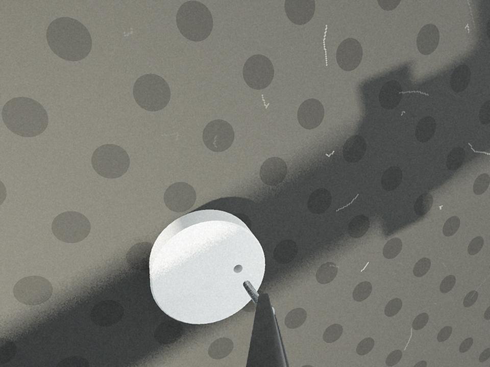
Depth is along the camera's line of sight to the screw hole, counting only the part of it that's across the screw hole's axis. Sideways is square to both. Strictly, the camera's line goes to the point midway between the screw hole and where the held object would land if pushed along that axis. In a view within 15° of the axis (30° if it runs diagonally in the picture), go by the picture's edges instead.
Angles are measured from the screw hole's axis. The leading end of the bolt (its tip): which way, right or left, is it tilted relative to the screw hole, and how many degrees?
Left, 3°
